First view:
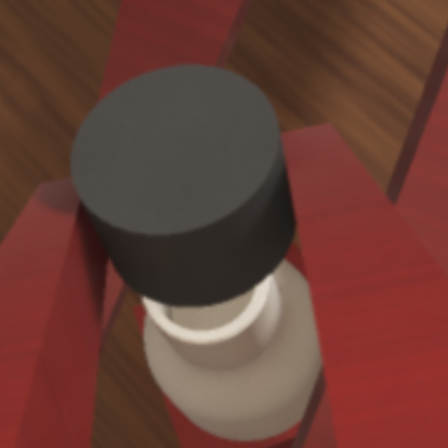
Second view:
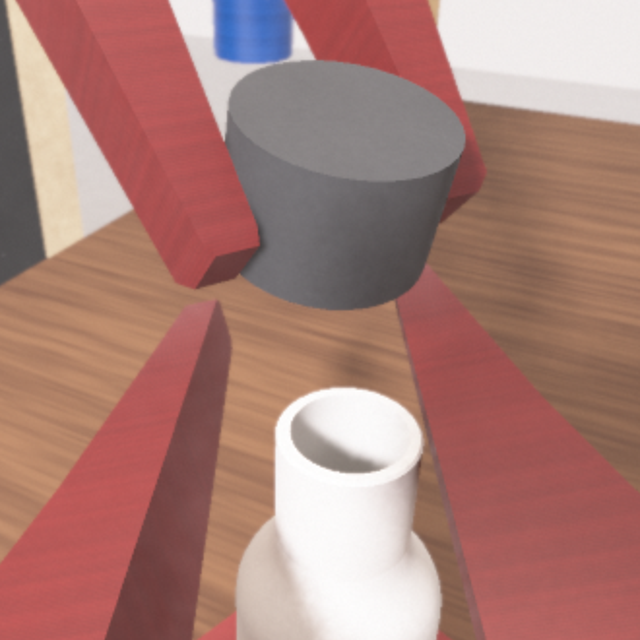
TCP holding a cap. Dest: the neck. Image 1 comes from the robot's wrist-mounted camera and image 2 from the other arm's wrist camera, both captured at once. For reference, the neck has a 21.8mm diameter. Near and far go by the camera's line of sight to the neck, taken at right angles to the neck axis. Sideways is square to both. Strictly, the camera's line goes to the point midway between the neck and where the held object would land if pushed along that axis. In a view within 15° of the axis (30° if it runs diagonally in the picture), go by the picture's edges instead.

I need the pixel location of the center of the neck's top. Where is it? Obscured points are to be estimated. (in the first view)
(203, 278)

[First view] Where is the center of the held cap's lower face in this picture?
(200, 224)

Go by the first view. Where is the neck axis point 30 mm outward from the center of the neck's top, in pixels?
(167, 213)

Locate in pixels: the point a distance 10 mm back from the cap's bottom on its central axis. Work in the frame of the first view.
(185, 181)

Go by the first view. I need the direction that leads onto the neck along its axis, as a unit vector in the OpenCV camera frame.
[0.20, 0.39, 0.90]

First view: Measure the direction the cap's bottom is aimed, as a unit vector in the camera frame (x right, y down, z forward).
[0.22, 0.59, 0.77]

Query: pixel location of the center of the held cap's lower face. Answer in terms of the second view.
(321, 239)

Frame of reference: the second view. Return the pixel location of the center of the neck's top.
(349, 431)

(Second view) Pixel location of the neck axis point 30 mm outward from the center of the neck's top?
(363, 249)

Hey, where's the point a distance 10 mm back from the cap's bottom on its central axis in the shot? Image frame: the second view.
(335, 173)

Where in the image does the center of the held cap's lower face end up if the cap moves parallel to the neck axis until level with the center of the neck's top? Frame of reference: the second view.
(313, 429)

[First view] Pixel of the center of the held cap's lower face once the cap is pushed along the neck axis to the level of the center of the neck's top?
(232, 290)

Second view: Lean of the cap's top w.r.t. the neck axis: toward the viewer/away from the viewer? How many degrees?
11 degrees toward

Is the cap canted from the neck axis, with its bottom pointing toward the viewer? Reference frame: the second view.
No

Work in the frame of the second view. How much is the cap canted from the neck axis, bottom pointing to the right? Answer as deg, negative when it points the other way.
-8

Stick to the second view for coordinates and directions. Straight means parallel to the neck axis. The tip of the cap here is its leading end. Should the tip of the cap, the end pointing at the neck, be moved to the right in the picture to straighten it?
Yes
